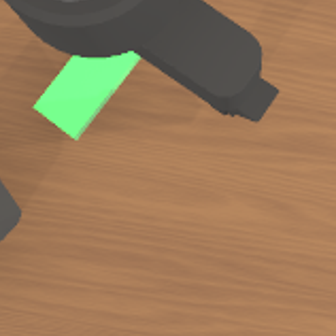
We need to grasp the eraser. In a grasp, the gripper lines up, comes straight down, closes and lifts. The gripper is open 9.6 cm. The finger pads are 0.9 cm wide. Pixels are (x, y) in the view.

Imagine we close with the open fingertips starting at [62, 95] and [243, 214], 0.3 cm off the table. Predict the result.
A finger hits the eraser on the way in.
